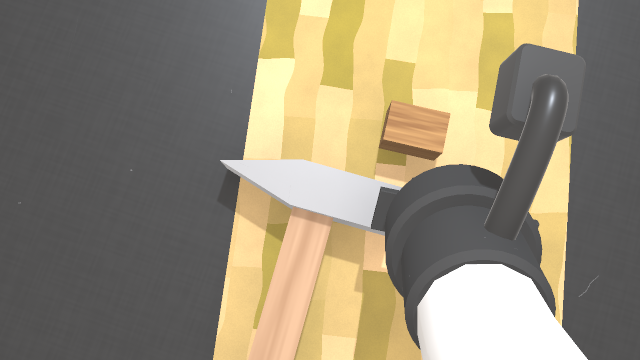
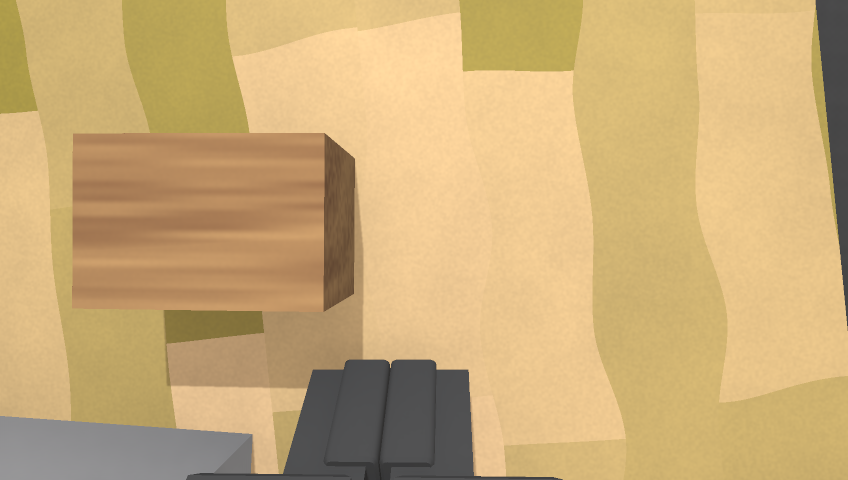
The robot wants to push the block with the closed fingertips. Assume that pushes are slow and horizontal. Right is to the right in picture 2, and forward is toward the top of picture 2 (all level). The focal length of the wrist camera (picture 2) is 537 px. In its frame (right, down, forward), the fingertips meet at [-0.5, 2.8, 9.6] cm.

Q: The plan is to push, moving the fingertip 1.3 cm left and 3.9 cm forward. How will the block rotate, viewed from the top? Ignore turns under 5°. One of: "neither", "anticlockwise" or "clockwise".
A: anticlockwise
